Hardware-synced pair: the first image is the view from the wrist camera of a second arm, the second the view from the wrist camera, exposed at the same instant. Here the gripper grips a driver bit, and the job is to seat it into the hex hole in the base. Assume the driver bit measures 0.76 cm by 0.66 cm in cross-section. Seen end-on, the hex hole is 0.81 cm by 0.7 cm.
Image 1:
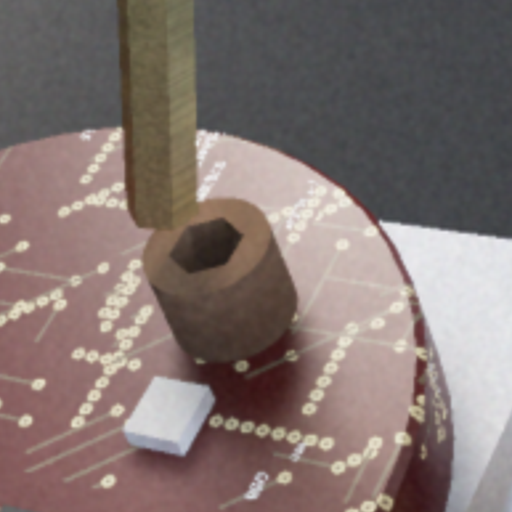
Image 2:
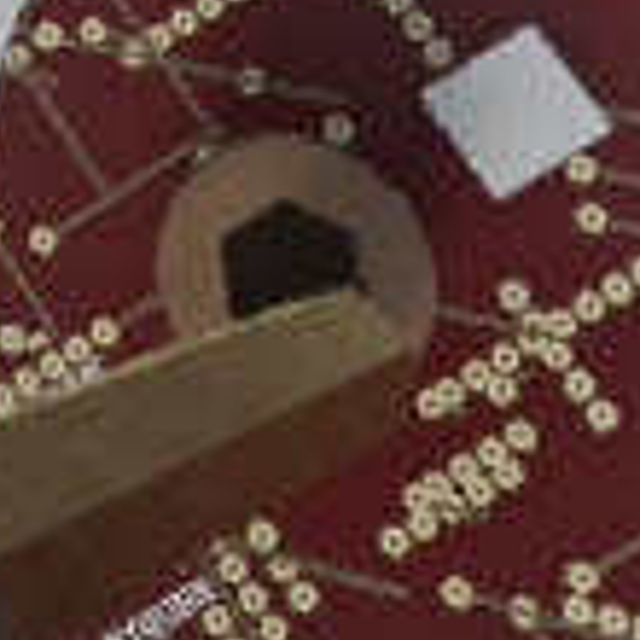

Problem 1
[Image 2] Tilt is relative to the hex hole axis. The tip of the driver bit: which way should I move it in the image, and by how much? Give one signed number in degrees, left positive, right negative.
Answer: 19°
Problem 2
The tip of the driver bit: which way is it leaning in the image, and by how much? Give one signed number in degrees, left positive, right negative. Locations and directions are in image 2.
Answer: -19°
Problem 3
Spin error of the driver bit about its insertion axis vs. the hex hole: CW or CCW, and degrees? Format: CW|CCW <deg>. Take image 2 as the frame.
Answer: CW 13
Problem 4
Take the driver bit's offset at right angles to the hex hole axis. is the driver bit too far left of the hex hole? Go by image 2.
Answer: no
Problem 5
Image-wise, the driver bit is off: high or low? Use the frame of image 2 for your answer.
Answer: Low
